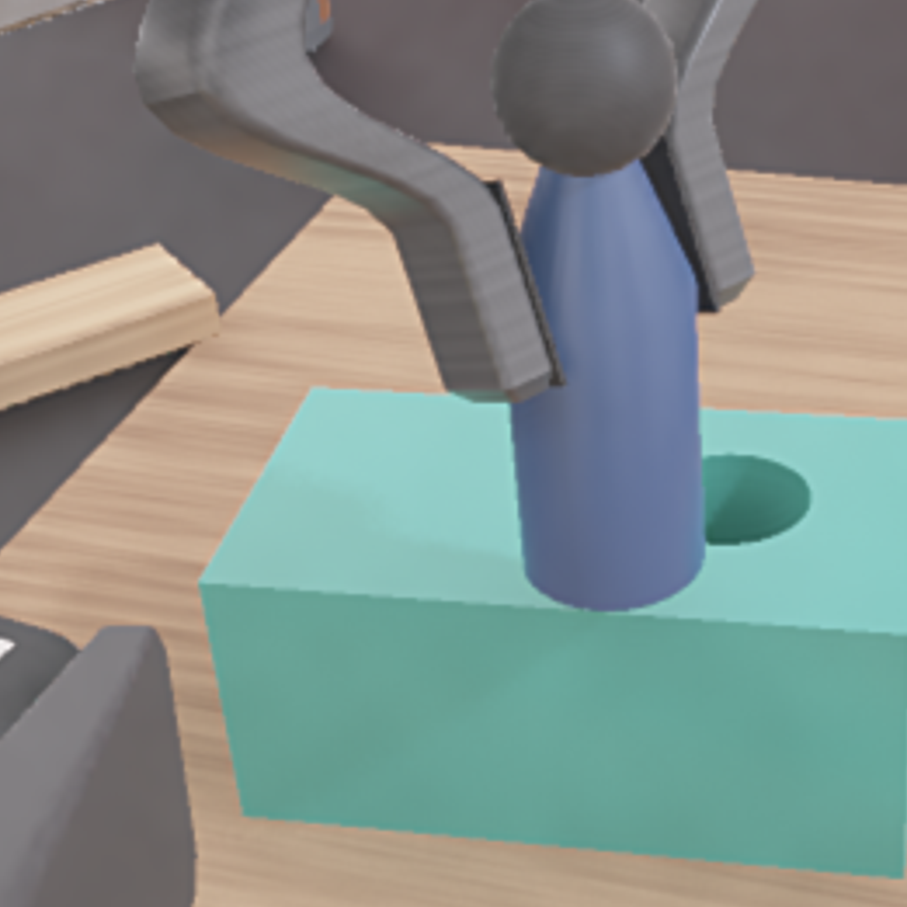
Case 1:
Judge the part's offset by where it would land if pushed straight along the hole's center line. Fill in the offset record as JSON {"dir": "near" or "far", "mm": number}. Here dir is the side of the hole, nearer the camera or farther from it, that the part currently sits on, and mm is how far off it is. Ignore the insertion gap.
{"dir": "near", "mm": 25.5}
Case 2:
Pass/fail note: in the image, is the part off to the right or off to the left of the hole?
Off to the left
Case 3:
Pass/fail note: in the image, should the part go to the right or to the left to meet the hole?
To the right
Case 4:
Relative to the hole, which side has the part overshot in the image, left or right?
Left
